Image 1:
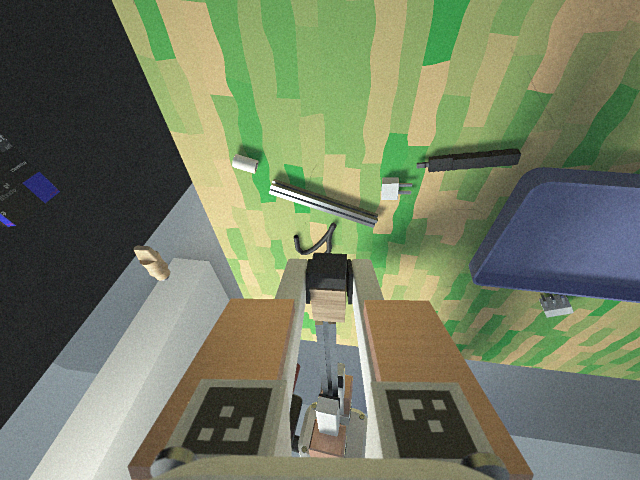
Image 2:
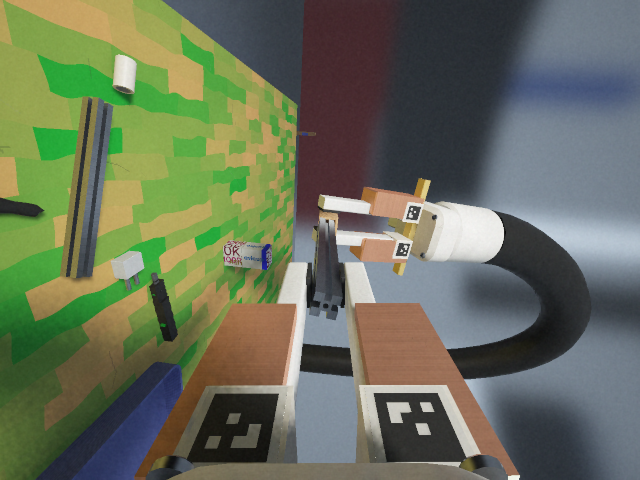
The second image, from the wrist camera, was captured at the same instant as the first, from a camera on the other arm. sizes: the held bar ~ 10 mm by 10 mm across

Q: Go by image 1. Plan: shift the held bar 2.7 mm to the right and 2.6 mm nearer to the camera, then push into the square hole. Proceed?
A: Not yet. Turn the held bar 9° anticlockwise, as seen from its tail end. Then make that move, and guide it straight in.
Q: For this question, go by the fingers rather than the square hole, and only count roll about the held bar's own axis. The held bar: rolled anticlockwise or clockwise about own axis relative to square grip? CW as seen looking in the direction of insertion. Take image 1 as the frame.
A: Clockwise
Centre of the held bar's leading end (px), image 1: (325, 315)
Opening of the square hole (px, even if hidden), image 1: (330, 308)
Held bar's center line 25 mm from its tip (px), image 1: (327, 343)
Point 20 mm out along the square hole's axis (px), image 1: (331, 332)
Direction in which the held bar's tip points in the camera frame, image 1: [-0.04, -0.77, -0.64]
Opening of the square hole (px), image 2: (327, 226)
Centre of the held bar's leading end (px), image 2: (325, 225)
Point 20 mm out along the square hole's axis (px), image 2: (328, 234)
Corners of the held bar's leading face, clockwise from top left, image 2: (320, 217), (334, 220), (330, 233), (316, 230)
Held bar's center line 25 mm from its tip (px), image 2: (325, 236)
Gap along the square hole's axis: 9.0 mm
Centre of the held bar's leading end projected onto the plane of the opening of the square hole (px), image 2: (325, 222)
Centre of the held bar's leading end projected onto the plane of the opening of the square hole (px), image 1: (324, 304)
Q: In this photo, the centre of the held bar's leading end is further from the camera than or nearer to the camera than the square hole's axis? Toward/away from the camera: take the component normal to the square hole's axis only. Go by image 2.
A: Nearer
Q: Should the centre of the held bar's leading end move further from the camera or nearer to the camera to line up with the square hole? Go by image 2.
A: Further
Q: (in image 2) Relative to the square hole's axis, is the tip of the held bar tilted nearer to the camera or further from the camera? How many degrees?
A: 0°
